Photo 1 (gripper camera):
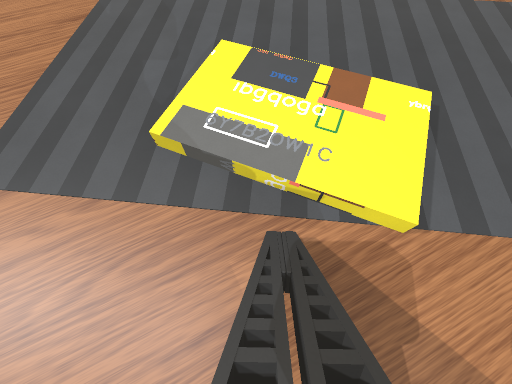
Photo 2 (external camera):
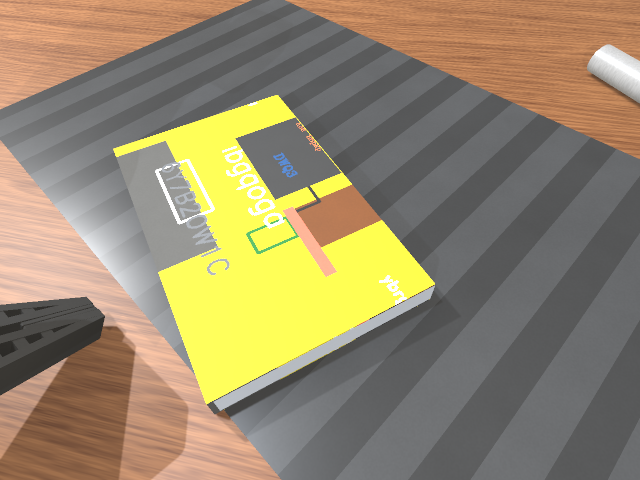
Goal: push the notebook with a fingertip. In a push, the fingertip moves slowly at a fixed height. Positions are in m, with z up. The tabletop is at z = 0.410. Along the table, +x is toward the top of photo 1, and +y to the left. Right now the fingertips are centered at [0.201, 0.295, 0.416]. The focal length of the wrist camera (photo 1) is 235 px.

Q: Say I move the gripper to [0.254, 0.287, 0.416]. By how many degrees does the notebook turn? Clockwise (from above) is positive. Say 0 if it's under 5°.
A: 0
